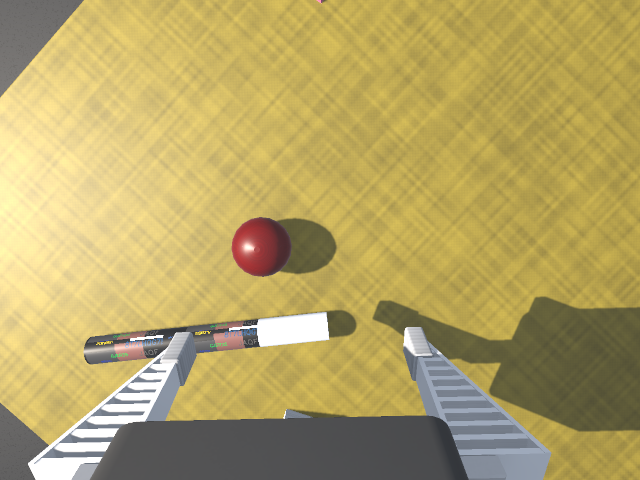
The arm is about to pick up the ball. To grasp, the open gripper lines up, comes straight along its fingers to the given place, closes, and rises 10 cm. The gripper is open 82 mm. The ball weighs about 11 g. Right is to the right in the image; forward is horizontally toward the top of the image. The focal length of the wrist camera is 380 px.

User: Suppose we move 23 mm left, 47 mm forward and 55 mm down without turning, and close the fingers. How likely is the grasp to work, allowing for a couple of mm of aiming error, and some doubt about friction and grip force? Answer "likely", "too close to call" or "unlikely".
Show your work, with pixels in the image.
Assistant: Open fingertips: [184, 221] and [339, 217]
Their height above the table: 27 mm
Way in: clear.
The fingers overlap it by 6 mm from their tips.
They meet a corner or a slope.
That's too steep for friction to hold.
Answer: unlikely

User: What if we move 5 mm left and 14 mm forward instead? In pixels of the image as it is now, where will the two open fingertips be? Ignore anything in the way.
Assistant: [182, 308] and [392, 303]

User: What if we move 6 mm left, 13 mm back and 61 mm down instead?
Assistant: [221, 329] and [369, 326]

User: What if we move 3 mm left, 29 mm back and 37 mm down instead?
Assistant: [214, 376] and [380, 372]

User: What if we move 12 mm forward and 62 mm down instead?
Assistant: [231, 284] and [379, 281]

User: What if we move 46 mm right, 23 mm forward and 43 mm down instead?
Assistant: [313, 269] and [477, 265]

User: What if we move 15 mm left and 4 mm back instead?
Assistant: [156, 353] and [364, 349]

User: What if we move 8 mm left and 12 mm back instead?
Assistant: [174, 374] and [381, 369]
